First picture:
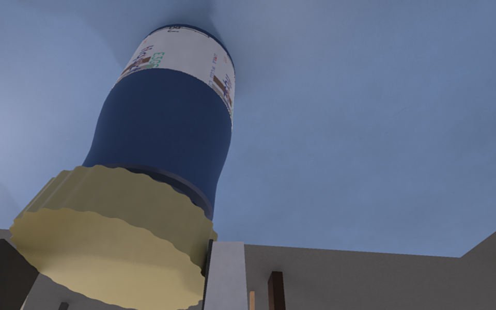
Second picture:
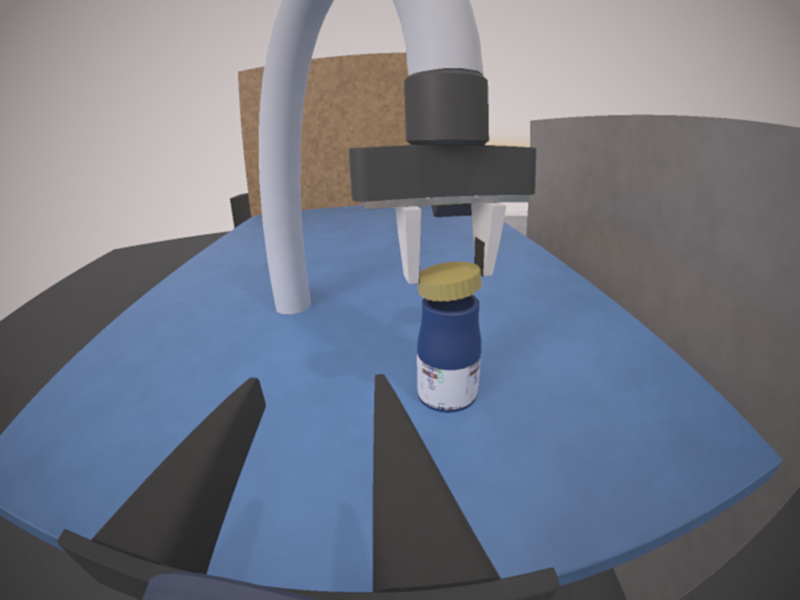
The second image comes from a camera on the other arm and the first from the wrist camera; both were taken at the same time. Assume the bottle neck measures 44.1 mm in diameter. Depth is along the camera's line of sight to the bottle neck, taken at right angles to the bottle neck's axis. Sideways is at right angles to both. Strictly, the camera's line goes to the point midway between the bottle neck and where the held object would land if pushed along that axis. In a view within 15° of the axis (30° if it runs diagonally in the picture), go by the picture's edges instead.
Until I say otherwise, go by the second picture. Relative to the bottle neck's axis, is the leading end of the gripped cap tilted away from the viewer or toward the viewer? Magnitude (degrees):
Toward, 1°
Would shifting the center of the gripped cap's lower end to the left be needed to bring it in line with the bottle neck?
No
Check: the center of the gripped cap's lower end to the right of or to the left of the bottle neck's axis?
Left
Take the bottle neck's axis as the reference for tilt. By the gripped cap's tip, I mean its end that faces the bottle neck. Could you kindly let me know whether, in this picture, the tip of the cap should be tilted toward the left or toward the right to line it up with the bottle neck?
The tip should be tilted toward the left.
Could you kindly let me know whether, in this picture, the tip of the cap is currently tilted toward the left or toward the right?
The tip is tilted toward the right.
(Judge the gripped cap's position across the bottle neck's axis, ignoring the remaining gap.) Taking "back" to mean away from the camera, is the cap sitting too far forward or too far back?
too far back
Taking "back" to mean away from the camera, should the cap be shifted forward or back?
forward
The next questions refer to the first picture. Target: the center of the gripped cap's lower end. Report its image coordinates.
(133, 228)
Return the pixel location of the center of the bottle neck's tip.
(143, 213)
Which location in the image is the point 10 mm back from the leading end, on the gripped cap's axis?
(116, 261)
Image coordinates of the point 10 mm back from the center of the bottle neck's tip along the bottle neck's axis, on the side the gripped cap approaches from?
(134, 242)
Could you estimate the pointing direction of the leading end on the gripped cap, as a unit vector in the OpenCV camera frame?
[0.13, -0.65, 0.75]
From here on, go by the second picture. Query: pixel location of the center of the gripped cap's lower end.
(450, 287)
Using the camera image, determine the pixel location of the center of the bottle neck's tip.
(450, 300)
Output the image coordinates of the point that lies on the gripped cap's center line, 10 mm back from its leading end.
(448, 275)
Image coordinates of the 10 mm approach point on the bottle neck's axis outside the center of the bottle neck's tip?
(451, 288)
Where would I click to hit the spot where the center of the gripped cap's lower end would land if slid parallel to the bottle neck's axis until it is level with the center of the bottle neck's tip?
(449, 297)
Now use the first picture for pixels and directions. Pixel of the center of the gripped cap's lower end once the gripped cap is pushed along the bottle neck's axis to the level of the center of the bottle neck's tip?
(141, 203)
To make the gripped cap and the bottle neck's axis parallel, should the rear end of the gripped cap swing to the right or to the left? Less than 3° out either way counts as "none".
Right
